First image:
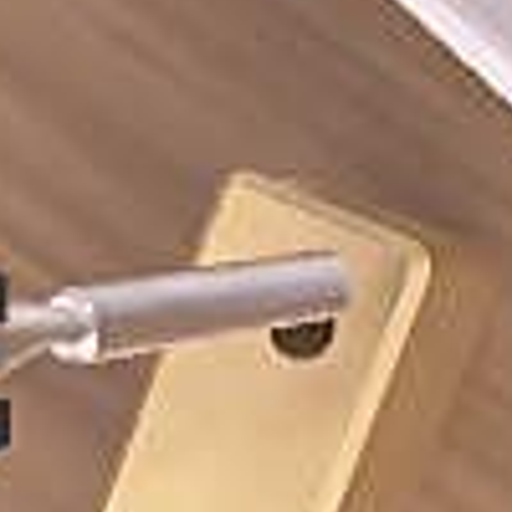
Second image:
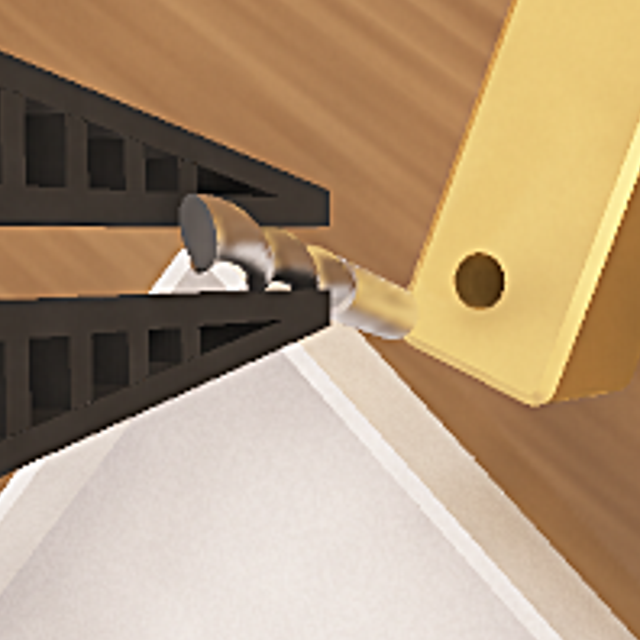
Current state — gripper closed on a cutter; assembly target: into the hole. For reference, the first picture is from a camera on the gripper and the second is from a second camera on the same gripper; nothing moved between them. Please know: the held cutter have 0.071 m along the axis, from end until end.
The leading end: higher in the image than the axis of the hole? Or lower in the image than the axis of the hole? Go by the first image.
higher
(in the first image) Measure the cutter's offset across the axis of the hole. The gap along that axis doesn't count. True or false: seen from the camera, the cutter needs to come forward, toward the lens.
False
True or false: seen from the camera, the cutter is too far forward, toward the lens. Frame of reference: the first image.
True
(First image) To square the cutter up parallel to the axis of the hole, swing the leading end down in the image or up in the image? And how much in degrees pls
down, 8 deg
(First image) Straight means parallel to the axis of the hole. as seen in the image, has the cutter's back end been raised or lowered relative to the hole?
it's been lowered.
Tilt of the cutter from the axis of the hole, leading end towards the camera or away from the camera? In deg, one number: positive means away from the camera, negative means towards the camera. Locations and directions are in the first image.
-19
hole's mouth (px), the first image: (301, 324)
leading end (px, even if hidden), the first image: (329, 283)
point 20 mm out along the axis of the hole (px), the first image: (214, 322)
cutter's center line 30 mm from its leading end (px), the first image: (81, 323)
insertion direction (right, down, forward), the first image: [0.38, -0.03, 0.92]
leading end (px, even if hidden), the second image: (393, 313)
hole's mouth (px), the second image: (479, 281)
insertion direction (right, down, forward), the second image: [0.45, -0.03, 0.89]
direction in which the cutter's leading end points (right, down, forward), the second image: [0.13, 0.09, 0.99]
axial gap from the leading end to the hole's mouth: 9.1 mm
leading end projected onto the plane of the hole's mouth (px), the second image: (433, 310)
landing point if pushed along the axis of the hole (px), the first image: (364, 285)
